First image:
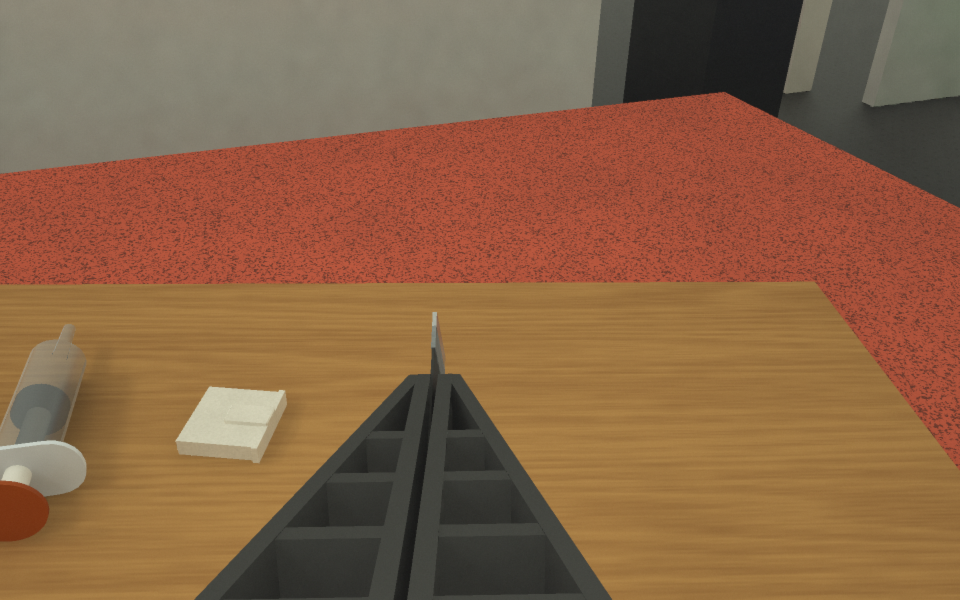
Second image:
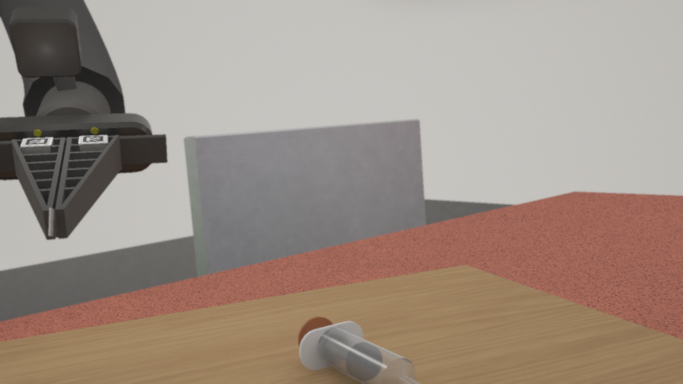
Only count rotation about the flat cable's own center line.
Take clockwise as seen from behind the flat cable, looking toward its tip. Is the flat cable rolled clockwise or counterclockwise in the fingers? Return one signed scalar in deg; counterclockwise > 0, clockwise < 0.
5
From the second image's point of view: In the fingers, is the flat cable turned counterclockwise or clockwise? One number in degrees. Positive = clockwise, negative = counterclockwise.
5
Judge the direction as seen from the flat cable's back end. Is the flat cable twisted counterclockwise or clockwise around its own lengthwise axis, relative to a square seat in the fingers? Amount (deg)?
Counterclockwise, 5°
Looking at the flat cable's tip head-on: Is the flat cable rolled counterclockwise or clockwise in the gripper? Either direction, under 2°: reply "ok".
Clockwise
